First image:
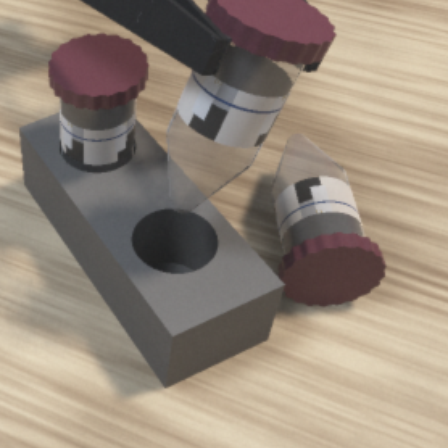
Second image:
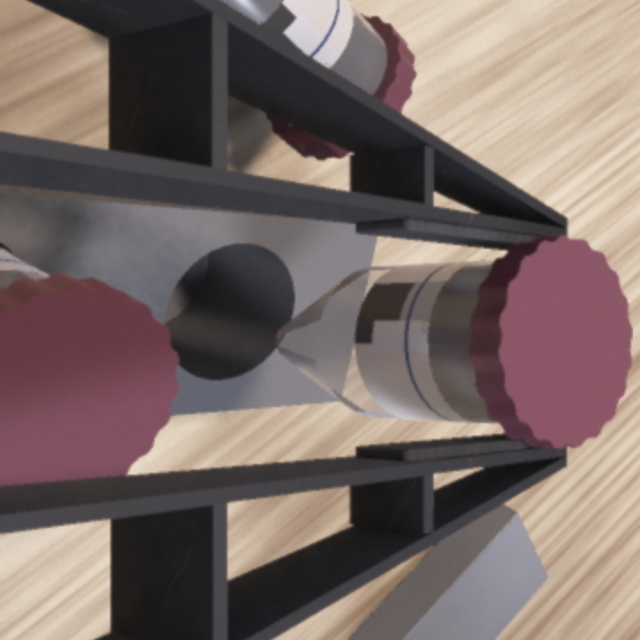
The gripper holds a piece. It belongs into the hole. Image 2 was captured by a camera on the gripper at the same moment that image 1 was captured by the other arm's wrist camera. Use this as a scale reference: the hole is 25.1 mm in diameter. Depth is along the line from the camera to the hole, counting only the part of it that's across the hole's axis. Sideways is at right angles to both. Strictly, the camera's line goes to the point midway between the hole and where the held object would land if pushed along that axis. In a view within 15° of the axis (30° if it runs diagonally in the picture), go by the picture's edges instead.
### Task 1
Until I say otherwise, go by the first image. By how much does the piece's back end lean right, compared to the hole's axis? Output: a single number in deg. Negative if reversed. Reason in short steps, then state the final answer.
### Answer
Tip at (180, 206)
50 mm back along its center line: (256, 47)
If it were straight, that would be at (198, 61)
The difference has a component of 57.9 px right
At about 4.39 px/mm, that's 57.9 / 4.39 = 13.2 mm
Its back end leans asin(13.2 / 50) = 15° that way, so its tip points left
Final answer: 15
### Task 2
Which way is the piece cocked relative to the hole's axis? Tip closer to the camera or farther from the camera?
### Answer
Closer
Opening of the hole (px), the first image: (174, 240)
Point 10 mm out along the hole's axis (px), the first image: (177, 217)
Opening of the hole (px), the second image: (232, 312)
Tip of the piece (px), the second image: (290, 341)
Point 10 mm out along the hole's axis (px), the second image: (268, 332)
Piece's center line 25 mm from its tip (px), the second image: (396, 342)
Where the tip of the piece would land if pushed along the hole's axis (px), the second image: (235, 312)
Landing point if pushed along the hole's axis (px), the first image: (175, 241)
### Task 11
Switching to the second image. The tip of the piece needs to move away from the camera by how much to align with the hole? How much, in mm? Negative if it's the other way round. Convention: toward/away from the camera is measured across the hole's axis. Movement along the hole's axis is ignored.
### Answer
-0.5
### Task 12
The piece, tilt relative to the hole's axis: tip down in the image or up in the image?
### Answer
Down
